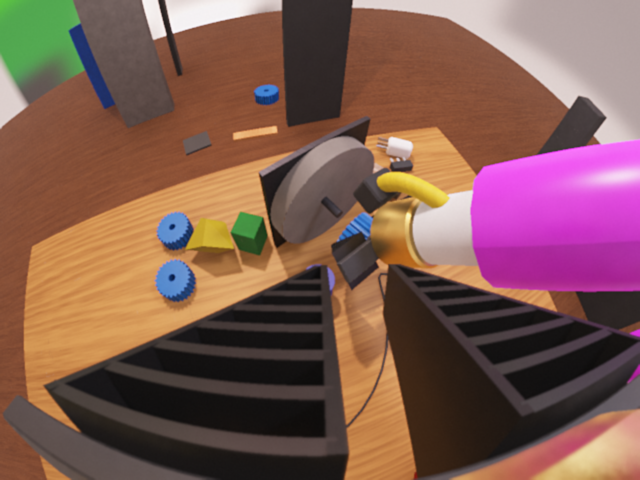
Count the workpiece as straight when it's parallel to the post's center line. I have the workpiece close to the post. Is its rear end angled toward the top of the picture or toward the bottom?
Top
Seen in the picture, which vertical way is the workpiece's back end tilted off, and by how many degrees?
Up, 5°
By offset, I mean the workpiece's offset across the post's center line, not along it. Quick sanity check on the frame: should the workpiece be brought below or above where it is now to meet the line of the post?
Above
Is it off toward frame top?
No
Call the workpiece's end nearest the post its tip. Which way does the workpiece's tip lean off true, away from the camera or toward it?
Toward
